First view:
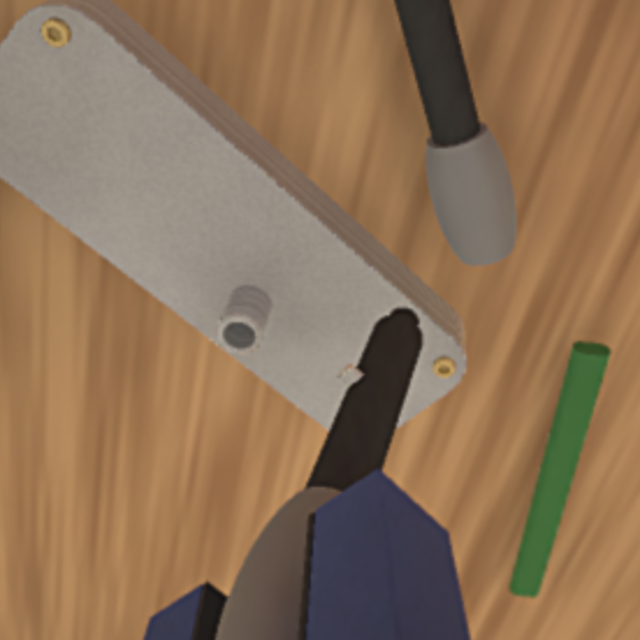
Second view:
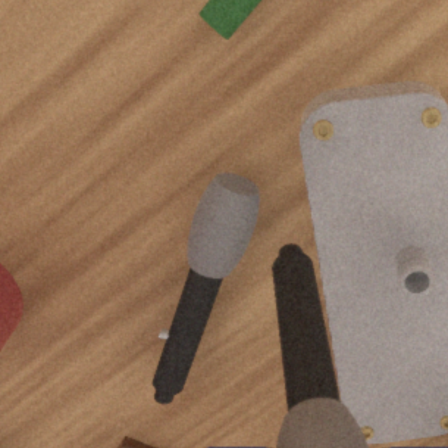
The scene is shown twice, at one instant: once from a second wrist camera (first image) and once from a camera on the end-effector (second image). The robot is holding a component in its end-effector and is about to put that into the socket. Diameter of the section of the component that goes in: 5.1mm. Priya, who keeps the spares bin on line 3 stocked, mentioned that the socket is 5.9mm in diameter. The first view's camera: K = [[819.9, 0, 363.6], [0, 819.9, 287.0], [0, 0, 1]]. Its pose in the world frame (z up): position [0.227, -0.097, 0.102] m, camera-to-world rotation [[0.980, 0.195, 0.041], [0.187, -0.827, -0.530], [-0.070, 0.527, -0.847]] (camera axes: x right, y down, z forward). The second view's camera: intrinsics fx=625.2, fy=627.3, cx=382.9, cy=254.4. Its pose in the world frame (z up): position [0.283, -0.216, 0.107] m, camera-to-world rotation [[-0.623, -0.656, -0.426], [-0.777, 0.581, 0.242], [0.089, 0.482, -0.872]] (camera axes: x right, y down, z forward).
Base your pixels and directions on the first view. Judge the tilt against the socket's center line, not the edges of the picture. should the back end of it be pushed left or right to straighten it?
right
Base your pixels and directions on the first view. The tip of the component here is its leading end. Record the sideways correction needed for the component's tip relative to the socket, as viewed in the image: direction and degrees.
Left, 10°
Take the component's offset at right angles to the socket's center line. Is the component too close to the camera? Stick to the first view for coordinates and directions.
Yes.
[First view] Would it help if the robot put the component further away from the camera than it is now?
Yes
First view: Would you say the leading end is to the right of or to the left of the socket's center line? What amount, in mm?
26.7 mm right
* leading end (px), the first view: (404, 319)
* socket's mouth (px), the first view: (239, 335)
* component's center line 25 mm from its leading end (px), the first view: (367, 416)
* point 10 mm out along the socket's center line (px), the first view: (227, 370)
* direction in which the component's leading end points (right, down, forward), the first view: [0.24, -0.50, 0.83]
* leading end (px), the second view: (290, 253)
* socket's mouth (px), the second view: (417, 282)
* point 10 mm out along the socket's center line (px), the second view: (423, 306)
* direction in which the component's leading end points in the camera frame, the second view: [-0.21, -0.58, 0.79]
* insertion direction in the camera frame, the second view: [-0.09, -0.48, 0.87]
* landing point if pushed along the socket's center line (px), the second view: (291, 240)
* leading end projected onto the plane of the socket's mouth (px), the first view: (405, 300)
